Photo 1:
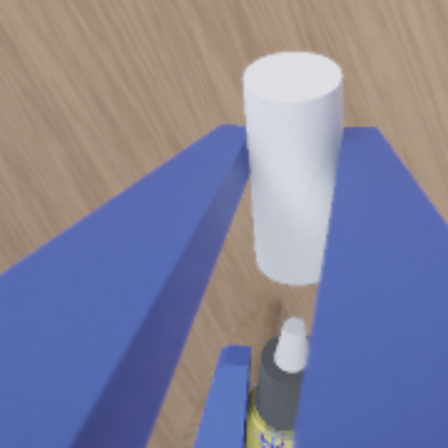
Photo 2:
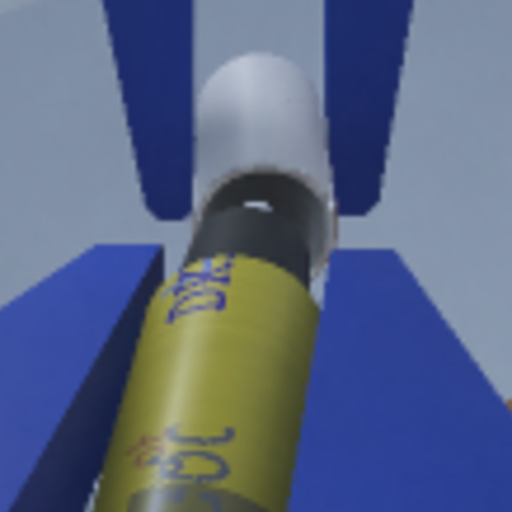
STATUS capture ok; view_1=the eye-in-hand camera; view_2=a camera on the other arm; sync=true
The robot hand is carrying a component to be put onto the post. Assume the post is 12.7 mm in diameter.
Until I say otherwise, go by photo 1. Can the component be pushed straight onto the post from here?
No. Tilt the component's back end 5° right and 4° towards the camera, pivoting on its leading end. Shift the component 6.9 mm towards the camera. Then guide it straight on.
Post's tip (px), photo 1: (294, 326)
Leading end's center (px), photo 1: (300, 255)
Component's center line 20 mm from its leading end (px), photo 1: (296, 164)
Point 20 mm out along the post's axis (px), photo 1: (300, 246)
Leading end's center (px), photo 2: (264, 230)
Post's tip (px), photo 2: (256, 218)
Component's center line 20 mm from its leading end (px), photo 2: (261, 162)
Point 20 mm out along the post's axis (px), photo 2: (271, 135)
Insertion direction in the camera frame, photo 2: [-0.02, 0.39, -0.92]
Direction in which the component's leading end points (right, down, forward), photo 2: [0.08, 0.33, -0.94]
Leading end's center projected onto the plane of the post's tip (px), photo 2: (256, 280)
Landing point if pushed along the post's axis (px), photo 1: (296, 296)
